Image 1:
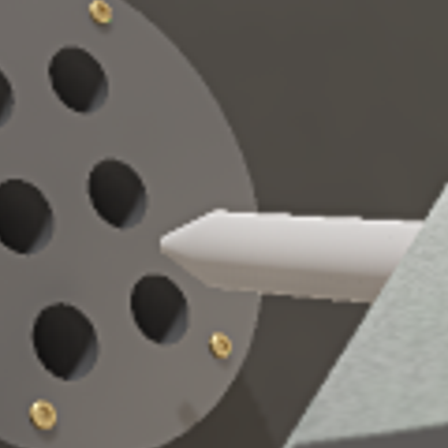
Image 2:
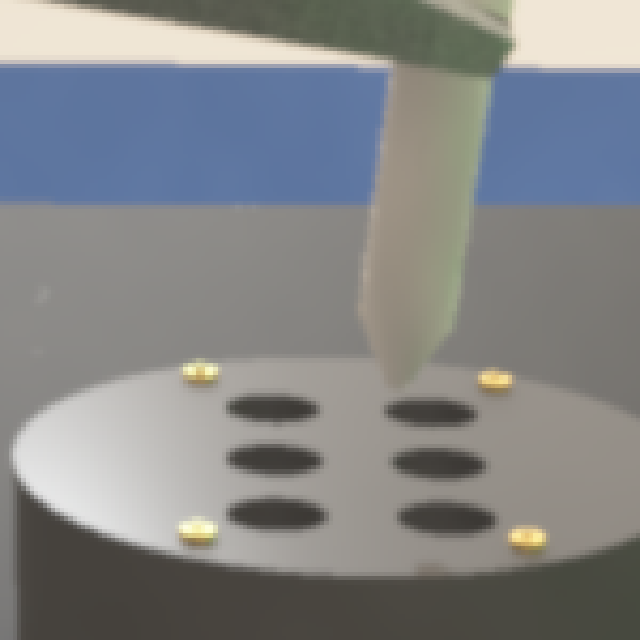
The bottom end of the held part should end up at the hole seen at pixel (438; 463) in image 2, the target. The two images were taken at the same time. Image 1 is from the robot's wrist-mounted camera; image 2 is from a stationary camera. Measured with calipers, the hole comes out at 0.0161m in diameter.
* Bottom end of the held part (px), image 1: [166, 244]
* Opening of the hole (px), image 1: [118, 193]
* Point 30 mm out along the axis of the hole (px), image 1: [203, 149]
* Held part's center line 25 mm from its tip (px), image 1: [263, 253]
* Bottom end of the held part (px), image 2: [396, 382]
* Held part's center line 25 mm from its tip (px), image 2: [415, 254]
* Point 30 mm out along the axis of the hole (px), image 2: [444, 285]
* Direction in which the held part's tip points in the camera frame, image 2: [-0.18, 0.67, 0.72]
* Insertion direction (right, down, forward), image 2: [-0.07, 0.89, 0.45]
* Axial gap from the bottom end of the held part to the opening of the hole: 18.4 mm
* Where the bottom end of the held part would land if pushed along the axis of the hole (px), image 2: [393, 493]
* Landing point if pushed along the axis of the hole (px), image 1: [114, 267]
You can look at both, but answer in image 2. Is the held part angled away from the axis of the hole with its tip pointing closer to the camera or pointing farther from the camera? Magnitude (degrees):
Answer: 21 degrees farther
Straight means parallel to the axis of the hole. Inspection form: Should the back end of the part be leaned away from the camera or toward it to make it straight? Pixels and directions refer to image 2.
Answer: The back end should be leaned 21° away from the camera.
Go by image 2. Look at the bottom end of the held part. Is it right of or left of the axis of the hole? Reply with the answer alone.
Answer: Left
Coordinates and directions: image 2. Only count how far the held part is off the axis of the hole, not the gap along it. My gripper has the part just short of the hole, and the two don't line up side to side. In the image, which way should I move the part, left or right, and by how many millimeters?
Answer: Right, 7.2 mm
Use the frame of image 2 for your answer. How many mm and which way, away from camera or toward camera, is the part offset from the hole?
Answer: 15.7 mm toward the camera.
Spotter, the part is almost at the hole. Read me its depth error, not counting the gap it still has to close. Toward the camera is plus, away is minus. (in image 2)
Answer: +15.7 mm
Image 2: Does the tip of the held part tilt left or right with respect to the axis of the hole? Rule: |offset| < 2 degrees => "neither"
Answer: Left
